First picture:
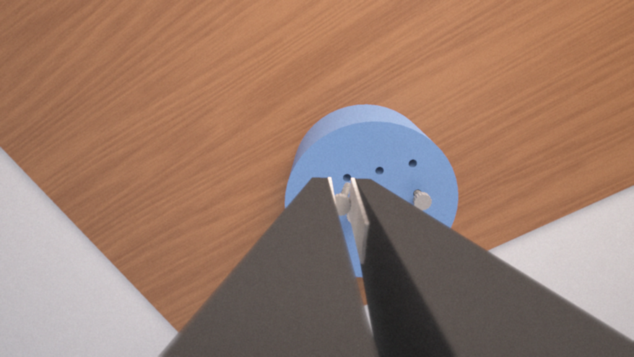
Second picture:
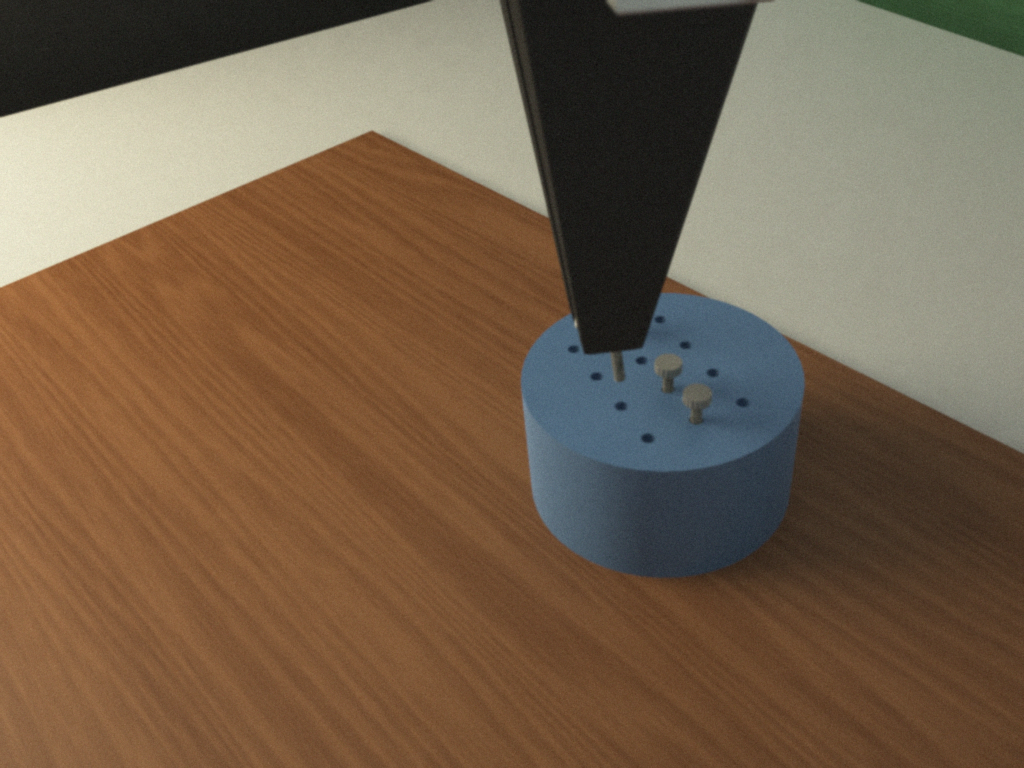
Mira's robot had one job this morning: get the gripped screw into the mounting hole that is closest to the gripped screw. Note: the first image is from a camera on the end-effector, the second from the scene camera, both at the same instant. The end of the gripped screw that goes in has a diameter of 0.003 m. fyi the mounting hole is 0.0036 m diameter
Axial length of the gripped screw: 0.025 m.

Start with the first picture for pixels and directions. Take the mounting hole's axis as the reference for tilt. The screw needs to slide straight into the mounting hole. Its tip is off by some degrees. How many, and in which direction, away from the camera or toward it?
8.1 degrees, away from the camera.

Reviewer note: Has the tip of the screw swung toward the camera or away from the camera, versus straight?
The tip has swung 8.1° away from the camera.

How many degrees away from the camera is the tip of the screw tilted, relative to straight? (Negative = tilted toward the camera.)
8.1°

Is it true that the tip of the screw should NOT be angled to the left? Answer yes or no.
no
